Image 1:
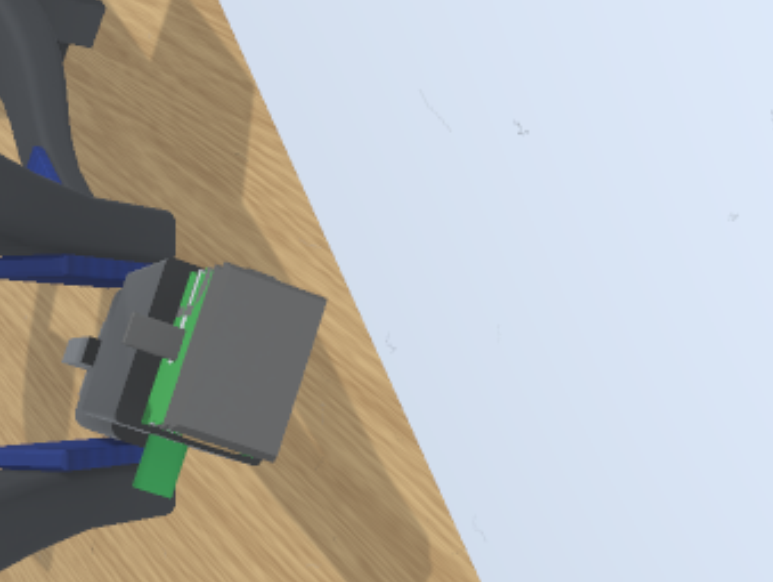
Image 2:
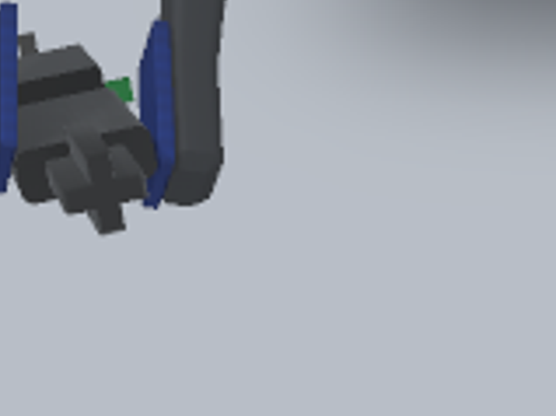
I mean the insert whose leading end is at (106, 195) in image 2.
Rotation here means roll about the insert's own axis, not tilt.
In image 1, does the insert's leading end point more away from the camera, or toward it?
away

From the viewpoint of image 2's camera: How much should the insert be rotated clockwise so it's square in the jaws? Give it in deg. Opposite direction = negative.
19

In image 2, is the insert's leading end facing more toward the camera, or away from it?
toward
